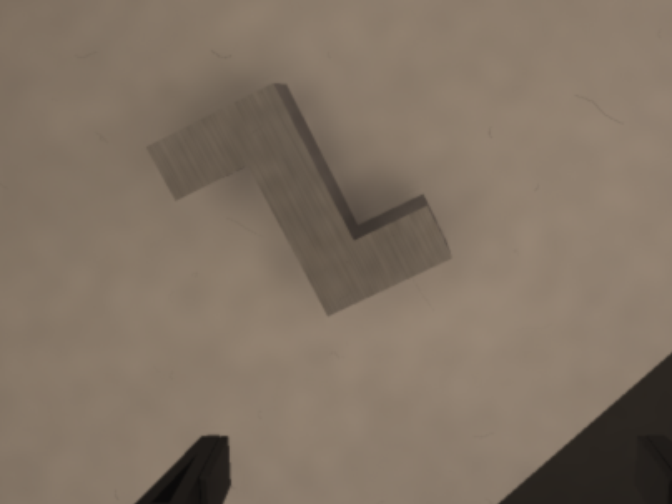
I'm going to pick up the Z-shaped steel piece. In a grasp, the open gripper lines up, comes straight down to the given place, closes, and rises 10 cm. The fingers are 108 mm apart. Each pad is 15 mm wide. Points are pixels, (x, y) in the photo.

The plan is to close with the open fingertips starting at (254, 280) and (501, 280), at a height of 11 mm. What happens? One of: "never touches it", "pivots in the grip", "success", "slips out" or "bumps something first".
slips out
